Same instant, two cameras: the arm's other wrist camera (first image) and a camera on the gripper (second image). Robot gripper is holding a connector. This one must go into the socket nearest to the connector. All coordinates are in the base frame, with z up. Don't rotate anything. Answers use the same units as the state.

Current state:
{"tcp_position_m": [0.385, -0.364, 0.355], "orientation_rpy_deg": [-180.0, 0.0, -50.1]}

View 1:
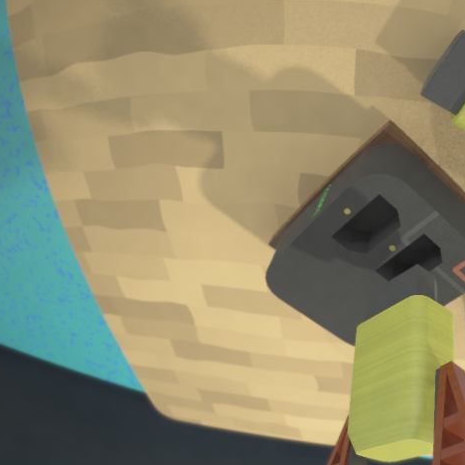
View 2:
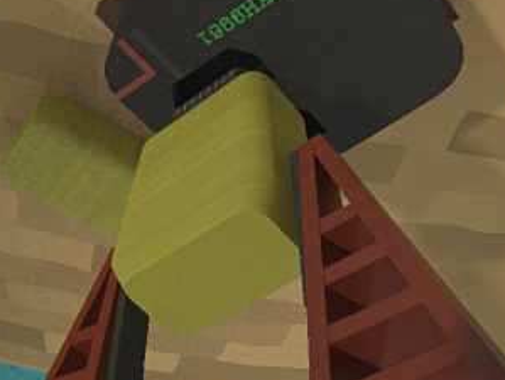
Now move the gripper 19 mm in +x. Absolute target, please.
[0.404, -0.364, 0.355]
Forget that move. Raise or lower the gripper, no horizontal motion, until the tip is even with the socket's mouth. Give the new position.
[0.385, -0.364, 0.344]
